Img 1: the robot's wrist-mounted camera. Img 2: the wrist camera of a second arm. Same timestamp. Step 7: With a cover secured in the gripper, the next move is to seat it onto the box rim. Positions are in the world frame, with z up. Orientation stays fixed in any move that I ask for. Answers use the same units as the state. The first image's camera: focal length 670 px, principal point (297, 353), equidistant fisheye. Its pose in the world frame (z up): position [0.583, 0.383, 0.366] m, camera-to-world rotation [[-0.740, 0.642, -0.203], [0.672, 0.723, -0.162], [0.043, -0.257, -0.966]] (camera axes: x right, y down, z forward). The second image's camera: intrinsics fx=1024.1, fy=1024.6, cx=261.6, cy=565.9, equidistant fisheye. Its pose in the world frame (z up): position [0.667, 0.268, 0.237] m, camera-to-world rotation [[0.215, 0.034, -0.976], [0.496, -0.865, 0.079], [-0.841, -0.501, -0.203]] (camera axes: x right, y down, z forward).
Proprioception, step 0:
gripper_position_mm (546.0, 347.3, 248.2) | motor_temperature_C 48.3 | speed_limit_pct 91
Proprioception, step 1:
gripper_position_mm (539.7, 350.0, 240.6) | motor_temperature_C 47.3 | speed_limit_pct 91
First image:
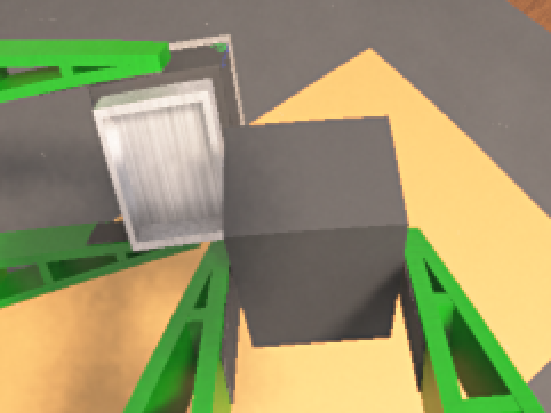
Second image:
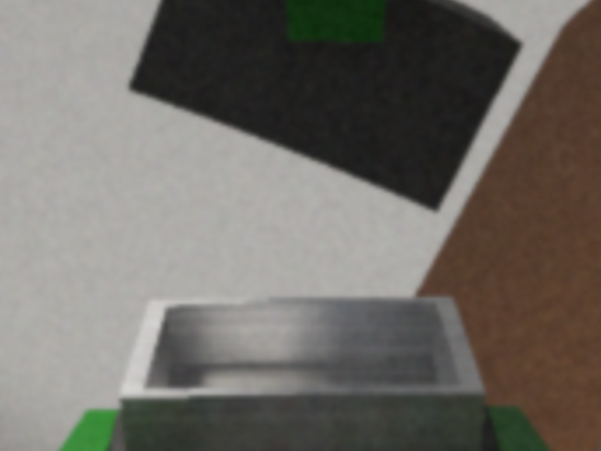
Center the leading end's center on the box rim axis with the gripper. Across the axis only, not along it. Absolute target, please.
(567.5, 329.6, 235.4)
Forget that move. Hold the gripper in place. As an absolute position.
(539.7, 350.0, 240.6)
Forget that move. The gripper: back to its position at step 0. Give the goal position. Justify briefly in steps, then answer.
Now at (539.7, 350.0, 240.6)
Move by (6.3, -2.7, 7.6)
x: 539.7 + 6.3 = 546.0
y: 350.0 - 2.7 = 347.3
z: 240.6 + 7.6 = 248.2
Answer: (546.0, 347.3, 248.2)
